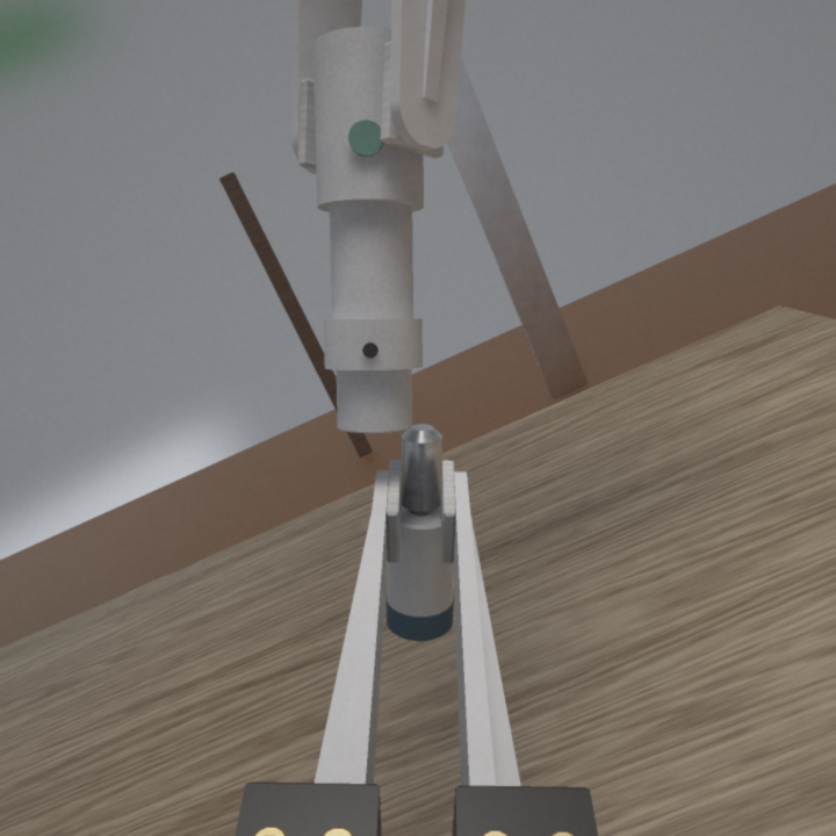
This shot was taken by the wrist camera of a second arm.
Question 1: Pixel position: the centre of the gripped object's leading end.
(375, 427)
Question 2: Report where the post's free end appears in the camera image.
(422, 427)
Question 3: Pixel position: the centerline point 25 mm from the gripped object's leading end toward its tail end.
(372, 303)
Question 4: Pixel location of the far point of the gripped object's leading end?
(376, 422)
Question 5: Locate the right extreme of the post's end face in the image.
(433, 427)
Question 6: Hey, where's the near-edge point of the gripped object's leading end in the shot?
(373, 433)
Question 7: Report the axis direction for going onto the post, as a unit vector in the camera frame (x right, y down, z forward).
[-0.01, 0.95, 0.31]
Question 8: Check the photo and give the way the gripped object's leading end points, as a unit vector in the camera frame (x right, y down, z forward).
[0.01, 0.99, 0.13]
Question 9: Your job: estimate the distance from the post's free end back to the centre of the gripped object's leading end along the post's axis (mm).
2
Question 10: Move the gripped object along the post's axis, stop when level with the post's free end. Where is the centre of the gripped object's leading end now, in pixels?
(375, 438)
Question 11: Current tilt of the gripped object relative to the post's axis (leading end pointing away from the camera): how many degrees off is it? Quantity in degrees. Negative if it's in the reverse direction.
-10
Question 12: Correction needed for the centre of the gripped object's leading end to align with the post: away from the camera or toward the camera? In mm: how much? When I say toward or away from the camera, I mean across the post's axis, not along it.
7 mm away
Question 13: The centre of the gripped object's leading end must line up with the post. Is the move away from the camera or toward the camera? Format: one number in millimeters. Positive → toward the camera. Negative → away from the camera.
-7
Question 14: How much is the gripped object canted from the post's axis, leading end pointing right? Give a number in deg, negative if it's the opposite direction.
1
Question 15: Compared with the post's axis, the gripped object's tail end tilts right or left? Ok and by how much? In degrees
1° left
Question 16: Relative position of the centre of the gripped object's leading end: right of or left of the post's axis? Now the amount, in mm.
10 mm left
